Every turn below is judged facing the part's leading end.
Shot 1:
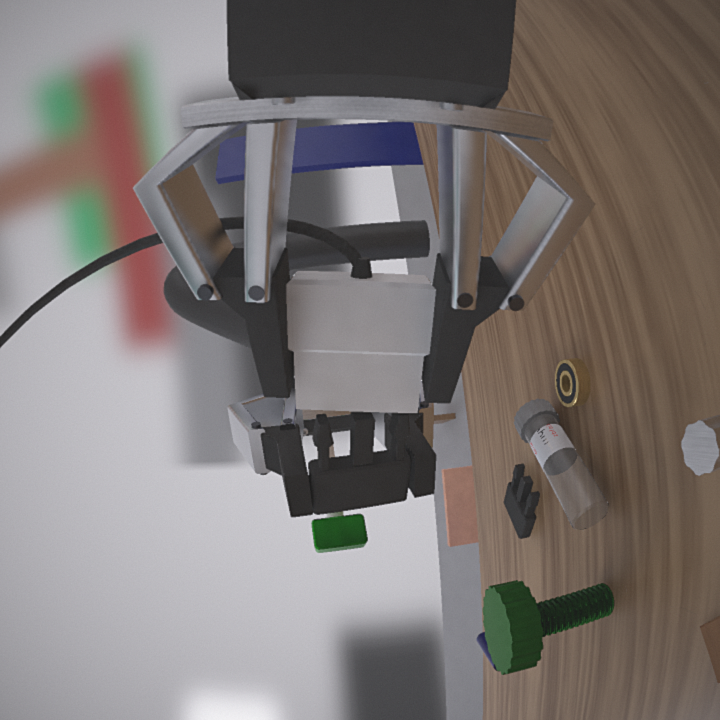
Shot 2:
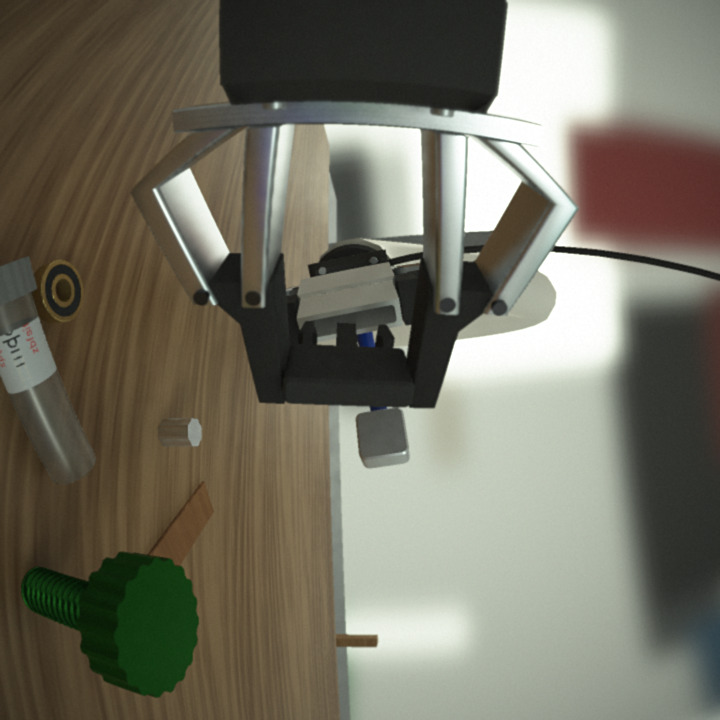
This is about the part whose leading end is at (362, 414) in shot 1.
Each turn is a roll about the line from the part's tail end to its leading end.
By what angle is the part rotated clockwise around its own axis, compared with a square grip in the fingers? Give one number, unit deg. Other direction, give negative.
-2
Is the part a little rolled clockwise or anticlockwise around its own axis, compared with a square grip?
anticlockwise
